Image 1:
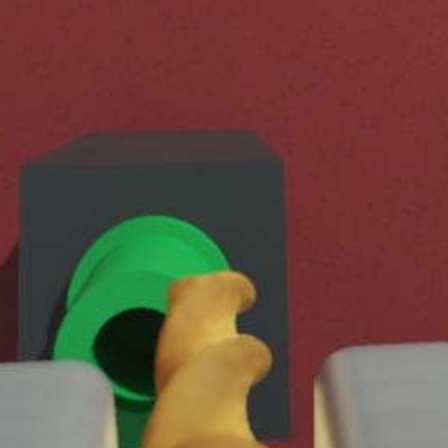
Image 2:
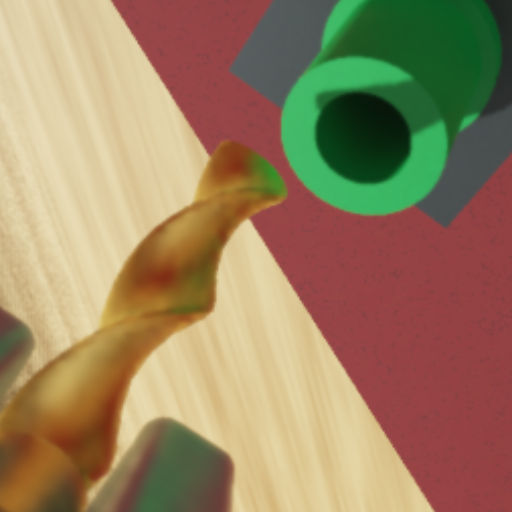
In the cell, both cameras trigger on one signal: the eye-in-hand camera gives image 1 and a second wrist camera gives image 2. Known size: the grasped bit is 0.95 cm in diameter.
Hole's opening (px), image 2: (362, 139)
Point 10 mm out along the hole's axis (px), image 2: (340, 177)
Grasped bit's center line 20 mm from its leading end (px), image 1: (212, 348)

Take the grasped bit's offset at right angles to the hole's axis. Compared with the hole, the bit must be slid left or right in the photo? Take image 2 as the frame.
Right

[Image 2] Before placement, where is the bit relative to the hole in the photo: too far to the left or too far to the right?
It's too far to the left.
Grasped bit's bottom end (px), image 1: (210, 295)

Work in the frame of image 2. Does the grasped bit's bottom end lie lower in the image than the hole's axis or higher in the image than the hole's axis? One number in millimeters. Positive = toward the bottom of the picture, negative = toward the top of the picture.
+2

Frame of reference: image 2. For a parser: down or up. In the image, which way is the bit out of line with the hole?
down
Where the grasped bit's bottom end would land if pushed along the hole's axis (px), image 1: (209, 283)
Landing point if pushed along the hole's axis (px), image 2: (270, 147)
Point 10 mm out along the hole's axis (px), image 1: (133, 388)
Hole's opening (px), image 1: (140, 360)
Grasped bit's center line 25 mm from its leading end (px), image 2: (170, 284)

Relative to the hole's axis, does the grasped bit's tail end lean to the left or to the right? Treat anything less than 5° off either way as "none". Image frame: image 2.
none
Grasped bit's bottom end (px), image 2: (253, 170)

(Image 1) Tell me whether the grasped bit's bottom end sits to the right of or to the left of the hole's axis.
Right
